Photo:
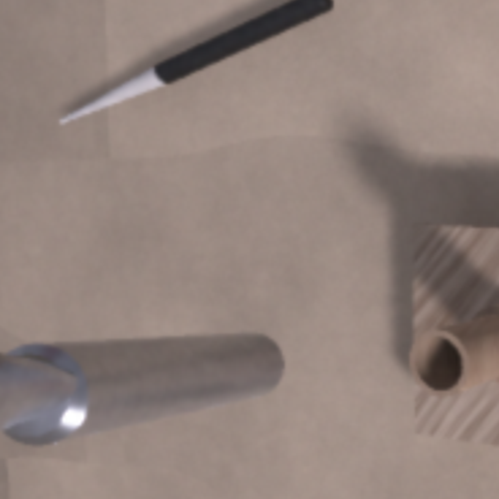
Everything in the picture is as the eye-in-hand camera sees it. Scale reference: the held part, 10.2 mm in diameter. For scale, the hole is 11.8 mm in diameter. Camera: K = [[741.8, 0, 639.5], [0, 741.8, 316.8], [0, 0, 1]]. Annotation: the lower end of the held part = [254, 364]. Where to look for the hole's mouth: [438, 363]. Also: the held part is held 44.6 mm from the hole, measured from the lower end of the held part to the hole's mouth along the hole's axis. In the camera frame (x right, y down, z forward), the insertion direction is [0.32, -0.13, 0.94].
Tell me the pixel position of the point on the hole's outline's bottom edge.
[446, 390]
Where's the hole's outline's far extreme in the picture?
[416, 369]
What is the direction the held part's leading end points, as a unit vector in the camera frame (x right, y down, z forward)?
[-0.01, -0.01, 1.00]
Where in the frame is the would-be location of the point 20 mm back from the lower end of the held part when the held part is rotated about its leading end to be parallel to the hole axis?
[131, 393]
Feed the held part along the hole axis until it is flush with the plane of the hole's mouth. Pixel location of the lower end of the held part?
[423, 325]
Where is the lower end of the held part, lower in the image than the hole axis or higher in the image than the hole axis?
higher
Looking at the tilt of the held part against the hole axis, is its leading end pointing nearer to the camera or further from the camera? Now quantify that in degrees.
further, 20°
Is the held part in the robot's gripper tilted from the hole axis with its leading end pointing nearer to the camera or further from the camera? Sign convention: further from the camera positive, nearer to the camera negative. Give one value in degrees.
20
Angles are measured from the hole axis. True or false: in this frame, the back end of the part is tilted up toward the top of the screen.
True
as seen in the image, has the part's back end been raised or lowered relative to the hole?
it's been raised.
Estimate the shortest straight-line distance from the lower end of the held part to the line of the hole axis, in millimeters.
9 mm
